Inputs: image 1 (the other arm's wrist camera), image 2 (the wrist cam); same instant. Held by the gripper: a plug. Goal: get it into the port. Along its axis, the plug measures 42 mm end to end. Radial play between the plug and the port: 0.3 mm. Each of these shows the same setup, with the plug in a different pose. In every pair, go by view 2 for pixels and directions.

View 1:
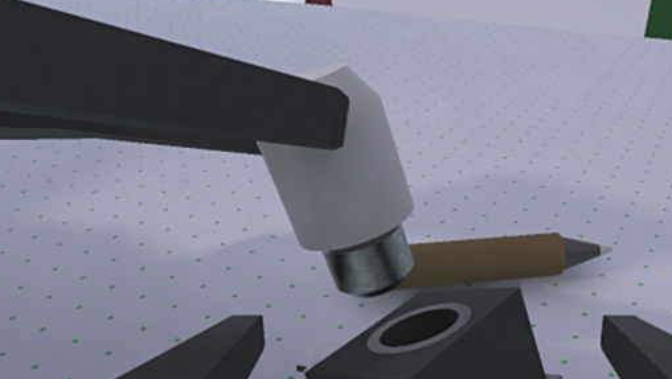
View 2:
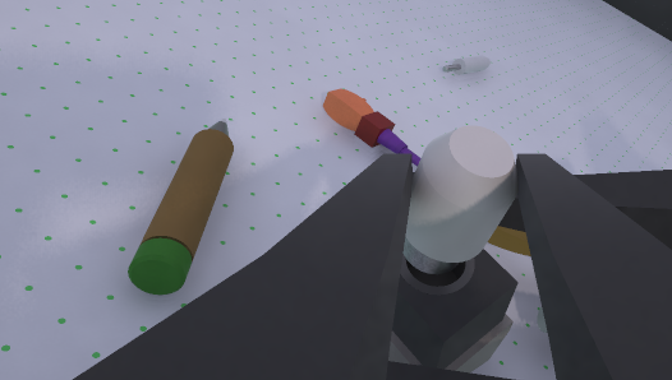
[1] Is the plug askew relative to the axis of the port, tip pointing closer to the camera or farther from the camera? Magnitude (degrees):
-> closer, 2°
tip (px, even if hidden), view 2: x=428, y=251
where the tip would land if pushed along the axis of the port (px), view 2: x=424, y=273
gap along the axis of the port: 1.1 cm

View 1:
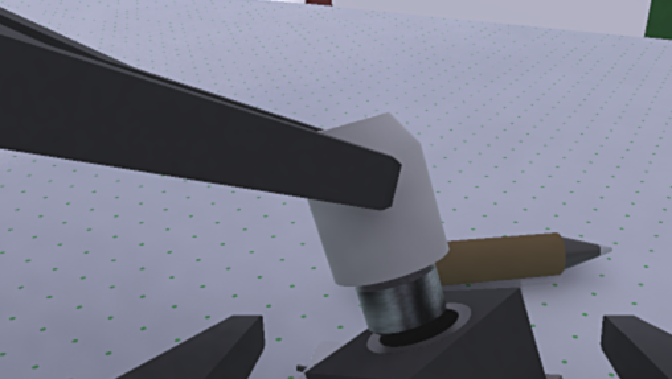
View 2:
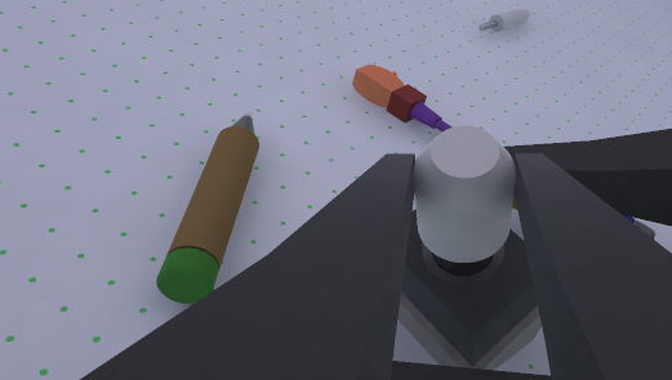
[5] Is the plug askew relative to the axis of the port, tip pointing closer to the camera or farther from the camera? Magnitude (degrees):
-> closer, 3°
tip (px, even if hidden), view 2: x=463, y=251
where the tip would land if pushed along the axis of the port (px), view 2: x=463, y=252
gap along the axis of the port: 0.1 cm

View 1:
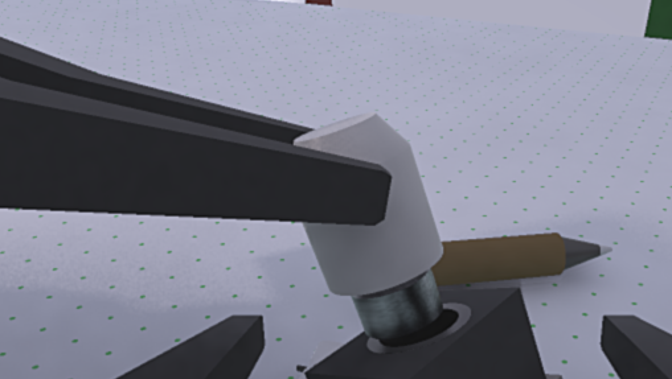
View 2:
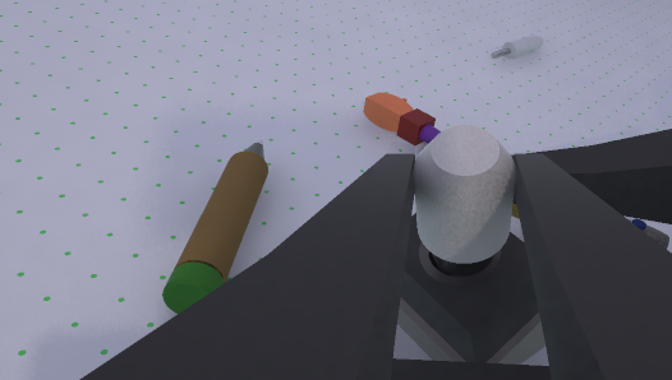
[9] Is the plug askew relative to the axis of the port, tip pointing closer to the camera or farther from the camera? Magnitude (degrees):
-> farther, 1°
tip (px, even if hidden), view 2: x=463, y=254
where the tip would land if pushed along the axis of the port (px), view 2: x=463, y=256
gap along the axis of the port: 0.1 cm

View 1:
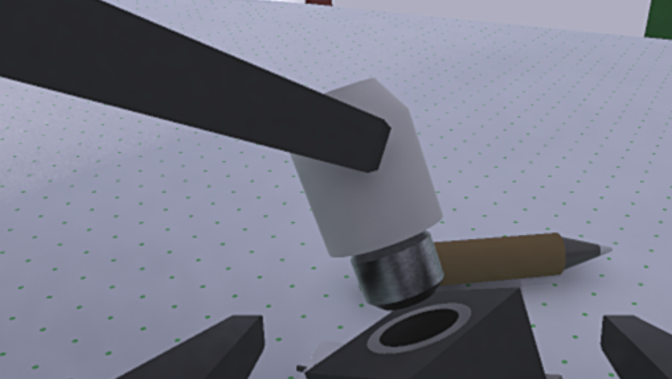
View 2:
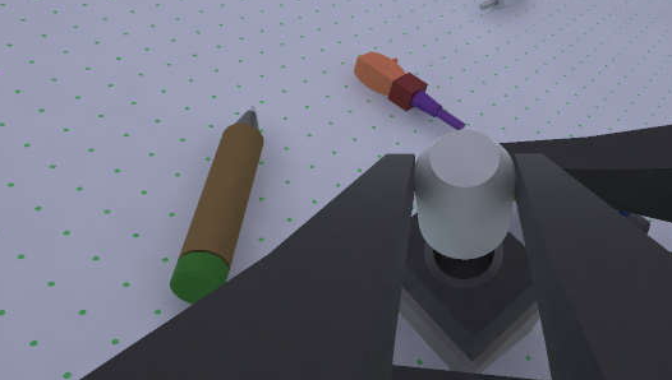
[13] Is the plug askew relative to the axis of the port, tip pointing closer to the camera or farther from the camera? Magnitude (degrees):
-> 0°
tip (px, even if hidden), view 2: x=463, y=240
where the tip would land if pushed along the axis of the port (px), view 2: x=463, y=250
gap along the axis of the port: 0.7 cm
